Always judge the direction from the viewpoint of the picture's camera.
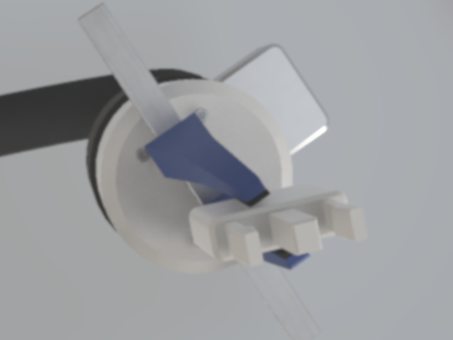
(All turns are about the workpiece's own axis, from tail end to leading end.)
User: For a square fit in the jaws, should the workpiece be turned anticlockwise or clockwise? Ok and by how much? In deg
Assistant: 23° anticlockwise
